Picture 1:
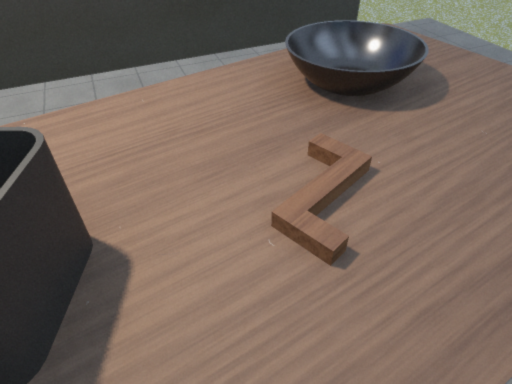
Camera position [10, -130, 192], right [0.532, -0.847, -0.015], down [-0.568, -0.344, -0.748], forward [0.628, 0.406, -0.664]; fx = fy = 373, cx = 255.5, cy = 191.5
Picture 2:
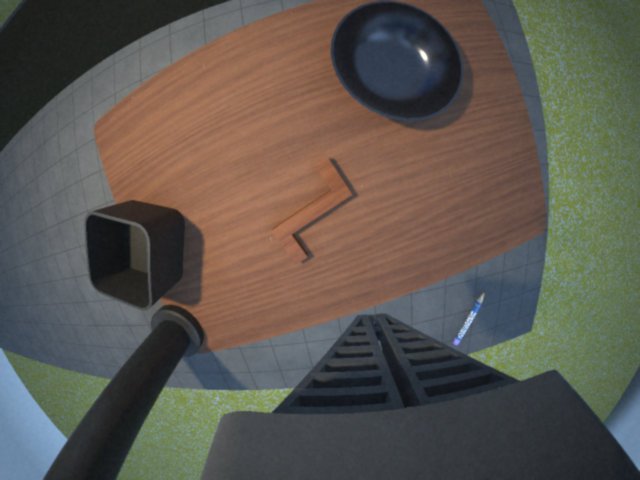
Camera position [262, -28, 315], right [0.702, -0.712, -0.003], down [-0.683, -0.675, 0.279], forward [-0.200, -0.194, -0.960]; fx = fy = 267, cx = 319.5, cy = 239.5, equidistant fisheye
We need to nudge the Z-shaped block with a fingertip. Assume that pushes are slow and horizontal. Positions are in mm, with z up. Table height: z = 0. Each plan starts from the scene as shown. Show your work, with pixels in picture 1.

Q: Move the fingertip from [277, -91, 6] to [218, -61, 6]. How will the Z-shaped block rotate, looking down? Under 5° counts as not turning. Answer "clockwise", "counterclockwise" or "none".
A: Center of mass: [324, 189]
Path: [392, 160] to [328, 188]
The line of the push goes through the center of mass.
The fingertip meets that side 74° from head-on, so it slides along it, and the force ends up right of the center of mass.
That turns it counterclockwise.
Answer: counterclockwise

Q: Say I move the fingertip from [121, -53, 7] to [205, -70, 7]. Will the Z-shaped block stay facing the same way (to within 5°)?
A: Center of mass: [324, 189]
Path: [250, 273] to [332, 202]
Looking along the push, its line passes 13 mm right of the center of mass.
Pushing on the right turns it counterclockwise.
Answer: No.
